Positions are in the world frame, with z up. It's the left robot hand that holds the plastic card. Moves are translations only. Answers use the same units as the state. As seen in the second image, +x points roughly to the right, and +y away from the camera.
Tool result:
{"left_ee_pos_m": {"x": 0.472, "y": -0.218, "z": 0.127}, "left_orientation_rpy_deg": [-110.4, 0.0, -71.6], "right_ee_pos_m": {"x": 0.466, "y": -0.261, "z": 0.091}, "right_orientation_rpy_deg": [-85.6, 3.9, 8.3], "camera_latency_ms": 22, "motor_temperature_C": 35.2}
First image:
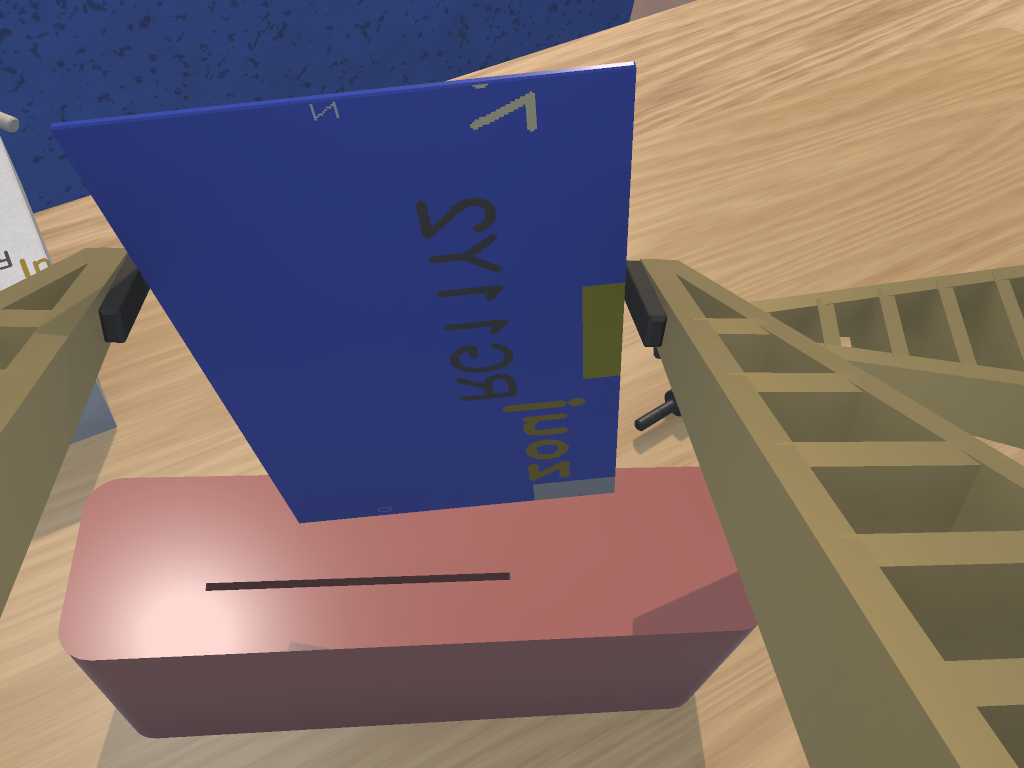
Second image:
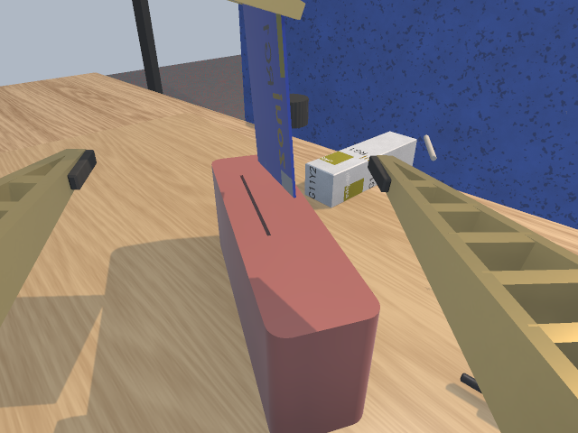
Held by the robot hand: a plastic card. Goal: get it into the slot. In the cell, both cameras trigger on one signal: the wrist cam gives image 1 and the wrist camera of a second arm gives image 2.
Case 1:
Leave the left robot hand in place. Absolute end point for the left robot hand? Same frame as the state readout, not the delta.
{"x": 0.472, "y": -0.218, "z": 0.127}
